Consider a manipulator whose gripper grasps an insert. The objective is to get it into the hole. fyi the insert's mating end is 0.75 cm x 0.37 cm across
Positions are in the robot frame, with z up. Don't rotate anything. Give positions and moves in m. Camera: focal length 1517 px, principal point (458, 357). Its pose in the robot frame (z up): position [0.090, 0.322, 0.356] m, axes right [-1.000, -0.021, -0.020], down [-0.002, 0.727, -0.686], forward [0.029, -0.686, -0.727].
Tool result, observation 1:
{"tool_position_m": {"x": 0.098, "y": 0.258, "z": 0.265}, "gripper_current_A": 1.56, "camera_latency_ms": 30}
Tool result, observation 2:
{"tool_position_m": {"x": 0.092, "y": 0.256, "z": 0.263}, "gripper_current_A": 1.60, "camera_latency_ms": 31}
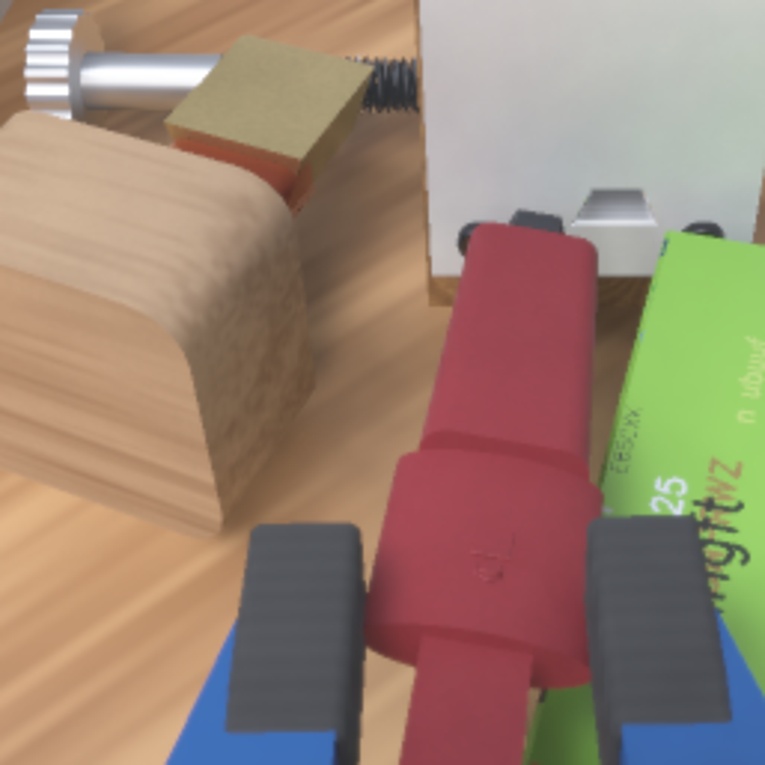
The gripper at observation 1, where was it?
{"x": 0.098, "y": 0.258, "z": 0.265}
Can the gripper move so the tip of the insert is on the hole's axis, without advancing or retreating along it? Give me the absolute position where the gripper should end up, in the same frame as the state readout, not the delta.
{"x": 0.084, "y": 0.256, "z": 0.263}
